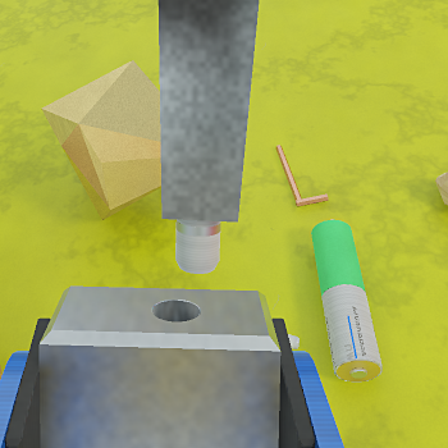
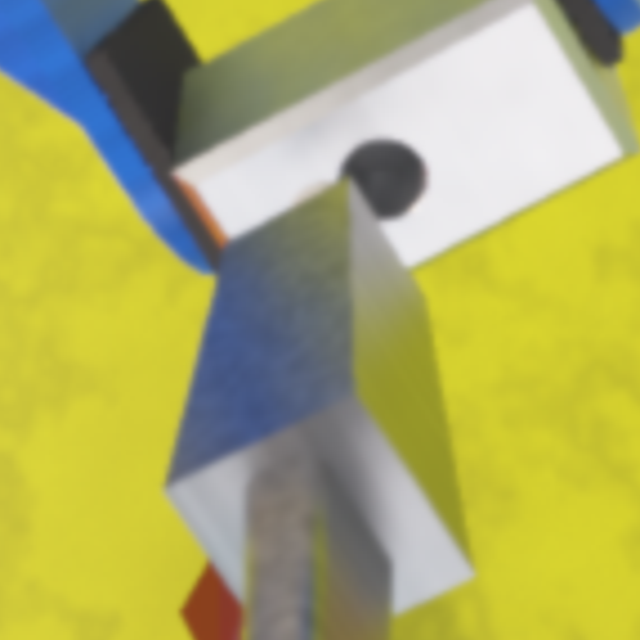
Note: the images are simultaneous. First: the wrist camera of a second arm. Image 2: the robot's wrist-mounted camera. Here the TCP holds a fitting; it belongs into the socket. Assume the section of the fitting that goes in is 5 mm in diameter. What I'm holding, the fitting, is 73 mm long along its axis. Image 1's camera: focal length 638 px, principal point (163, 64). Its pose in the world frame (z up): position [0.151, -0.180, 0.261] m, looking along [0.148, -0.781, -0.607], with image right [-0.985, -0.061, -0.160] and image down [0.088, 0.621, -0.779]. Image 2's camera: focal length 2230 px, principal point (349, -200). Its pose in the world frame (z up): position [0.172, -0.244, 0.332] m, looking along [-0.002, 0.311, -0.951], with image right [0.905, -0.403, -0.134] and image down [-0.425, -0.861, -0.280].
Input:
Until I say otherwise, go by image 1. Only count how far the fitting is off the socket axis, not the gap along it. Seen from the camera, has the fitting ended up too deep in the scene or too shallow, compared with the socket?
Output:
Too shallow
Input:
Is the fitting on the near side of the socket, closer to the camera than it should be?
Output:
Yes
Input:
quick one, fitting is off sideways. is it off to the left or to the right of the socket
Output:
to the right
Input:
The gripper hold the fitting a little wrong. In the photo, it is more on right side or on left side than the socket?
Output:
Right side
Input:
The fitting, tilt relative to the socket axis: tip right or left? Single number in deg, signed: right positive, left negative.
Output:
-1
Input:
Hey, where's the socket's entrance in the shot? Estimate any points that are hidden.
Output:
(176, 310)
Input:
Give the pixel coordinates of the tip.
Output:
(196, 266)
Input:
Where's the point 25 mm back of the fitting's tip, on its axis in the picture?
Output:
(205, 47)
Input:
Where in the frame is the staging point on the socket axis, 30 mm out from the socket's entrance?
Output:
(178, 60)
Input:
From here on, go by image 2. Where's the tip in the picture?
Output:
(328, 210)
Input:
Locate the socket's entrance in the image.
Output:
(383, 180)
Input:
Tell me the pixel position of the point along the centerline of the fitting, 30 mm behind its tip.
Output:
(320, 519)
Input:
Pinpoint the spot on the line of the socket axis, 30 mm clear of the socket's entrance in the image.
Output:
(404, 459)
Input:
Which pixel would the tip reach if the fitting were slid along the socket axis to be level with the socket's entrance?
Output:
(326, 160)
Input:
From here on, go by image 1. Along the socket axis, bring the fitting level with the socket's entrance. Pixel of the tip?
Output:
(196, 322)
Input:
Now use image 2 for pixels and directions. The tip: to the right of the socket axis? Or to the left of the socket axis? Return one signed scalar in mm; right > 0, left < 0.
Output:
-3
